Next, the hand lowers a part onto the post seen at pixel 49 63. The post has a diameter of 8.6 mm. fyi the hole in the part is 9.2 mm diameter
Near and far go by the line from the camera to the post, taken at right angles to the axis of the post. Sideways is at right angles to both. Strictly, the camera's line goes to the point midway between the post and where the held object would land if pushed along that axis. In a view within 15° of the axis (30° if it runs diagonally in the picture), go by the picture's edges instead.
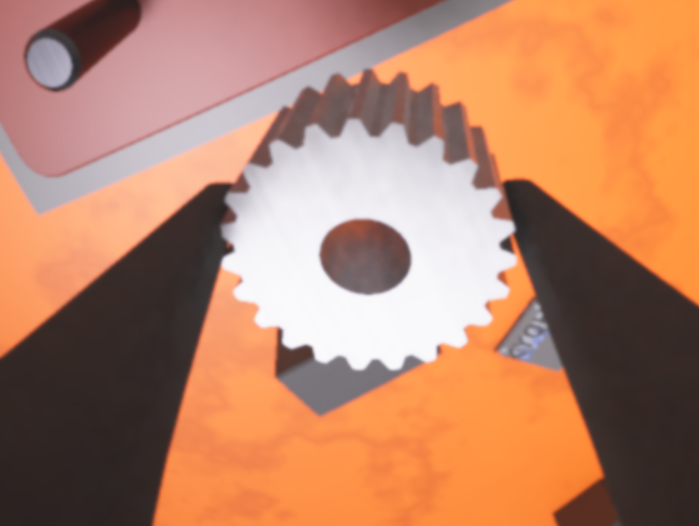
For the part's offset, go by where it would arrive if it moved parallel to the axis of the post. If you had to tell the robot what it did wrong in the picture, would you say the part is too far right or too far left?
I'd say it's too far right.

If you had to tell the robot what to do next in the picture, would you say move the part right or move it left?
I'd say move it left.

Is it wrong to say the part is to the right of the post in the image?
No

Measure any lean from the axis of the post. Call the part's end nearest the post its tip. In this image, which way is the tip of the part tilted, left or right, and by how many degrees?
Right, 8 degrees

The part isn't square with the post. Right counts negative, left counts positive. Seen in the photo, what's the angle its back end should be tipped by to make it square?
-8°

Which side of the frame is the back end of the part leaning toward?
Left
